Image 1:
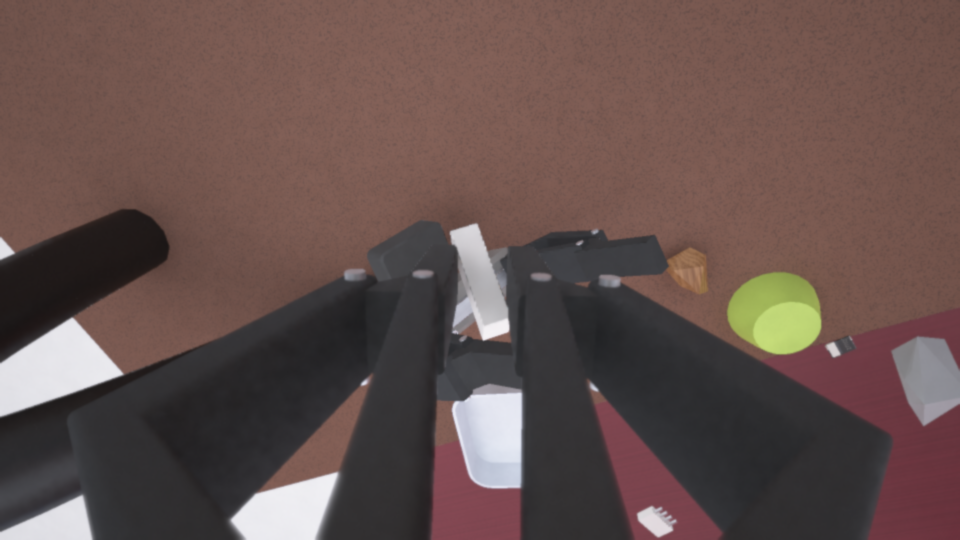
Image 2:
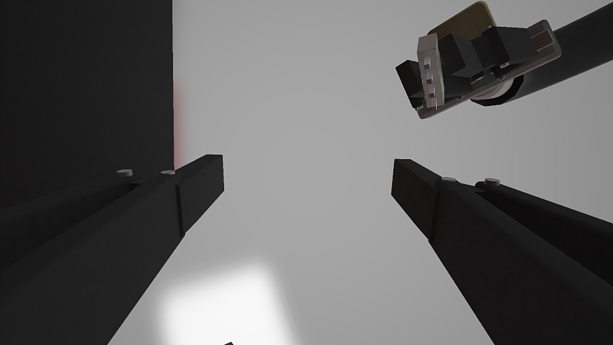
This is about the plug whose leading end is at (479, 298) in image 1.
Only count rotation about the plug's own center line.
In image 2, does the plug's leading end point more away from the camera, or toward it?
Toward
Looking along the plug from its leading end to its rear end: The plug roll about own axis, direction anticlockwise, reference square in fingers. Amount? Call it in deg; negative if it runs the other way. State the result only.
-20.1
